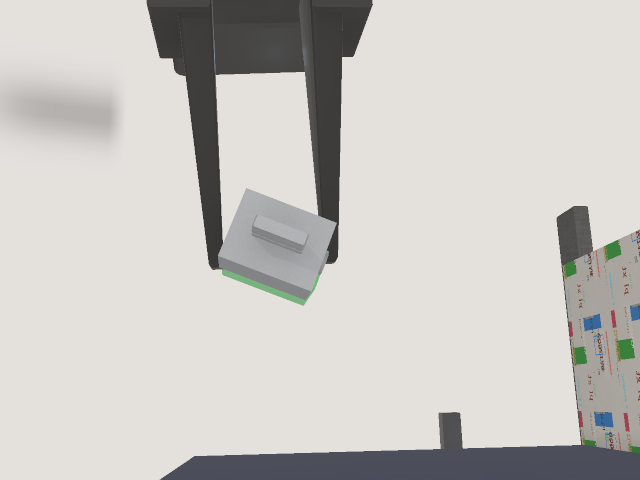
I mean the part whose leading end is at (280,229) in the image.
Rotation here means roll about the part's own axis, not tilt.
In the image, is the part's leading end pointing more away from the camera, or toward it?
Toward

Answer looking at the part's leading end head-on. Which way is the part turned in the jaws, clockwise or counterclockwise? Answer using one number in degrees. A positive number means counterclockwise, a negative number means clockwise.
-24.4

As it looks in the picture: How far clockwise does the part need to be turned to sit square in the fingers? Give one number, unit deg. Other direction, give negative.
-24.4

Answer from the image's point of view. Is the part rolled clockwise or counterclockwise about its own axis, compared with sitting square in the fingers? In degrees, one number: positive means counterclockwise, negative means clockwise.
-24.4
